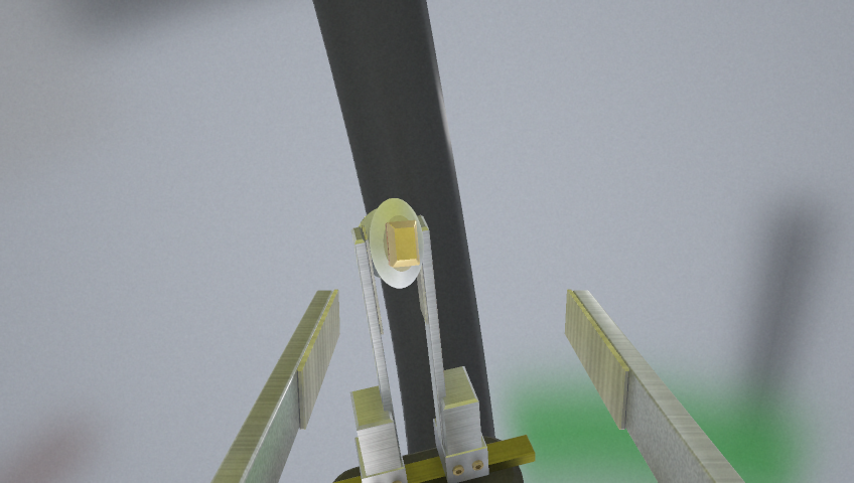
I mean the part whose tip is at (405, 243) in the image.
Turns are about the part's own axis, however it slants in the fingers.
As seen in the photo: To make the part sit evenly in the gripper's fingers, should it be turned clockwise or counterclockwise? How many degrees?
counterclockwise, 6 deg
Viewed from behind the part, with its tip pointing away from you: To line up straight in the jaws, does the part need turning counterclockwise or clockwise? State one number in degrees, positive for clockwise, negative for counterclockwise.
6
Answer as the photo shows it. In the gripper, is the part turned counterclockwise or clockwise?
clockwise
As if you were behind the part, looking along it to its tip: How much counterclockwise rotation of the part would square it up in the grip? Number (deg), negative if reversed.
-6
